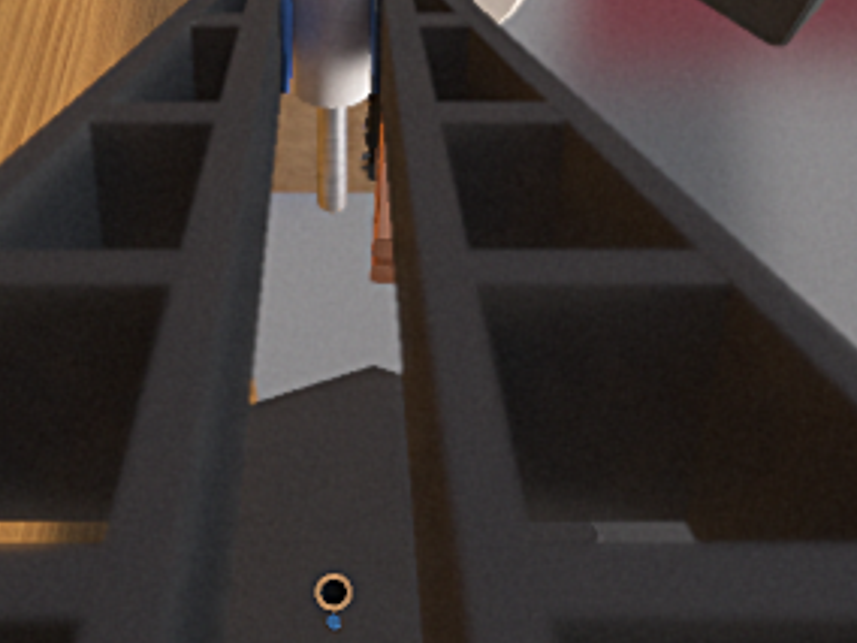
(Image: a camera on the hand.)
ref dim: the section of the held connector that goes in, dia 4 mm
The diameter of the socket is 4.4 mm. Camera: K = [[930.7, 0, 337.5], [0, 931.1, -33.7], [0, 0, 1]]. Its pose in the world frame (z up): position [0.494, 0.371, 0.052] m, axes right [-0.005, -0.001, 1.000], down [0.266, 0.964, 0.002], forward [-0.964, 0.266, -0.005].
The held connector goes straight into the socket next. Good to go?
Yes. It's lined up and straight, so guide it straight in.

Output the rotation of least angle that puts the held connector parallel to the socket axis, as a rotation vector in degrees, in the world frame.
[0, 0, 0]

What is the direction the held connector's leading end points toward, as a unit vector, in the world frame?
[-0.10, 0.99, 0.00]

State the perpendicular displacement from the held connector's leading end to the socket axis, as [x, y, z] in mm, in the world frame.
[0.1, 0.0, 0.1]

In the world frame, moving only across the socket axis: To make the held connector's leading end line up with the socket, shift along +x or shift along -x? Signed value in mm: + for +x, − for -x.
0.1

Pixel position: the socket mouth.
(333, 592)

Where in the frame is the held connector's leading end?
(332, 206)

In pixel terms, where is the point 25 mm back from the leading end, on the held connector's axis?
(331, 39)

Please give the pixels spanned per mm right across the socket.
6.0

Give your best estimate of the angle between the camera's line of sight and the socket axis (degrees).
34.7°

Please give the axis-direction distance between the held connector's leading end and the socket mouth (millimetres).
76.1 mm

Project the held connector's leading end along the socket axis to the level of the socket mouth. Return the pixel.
(333, 591)
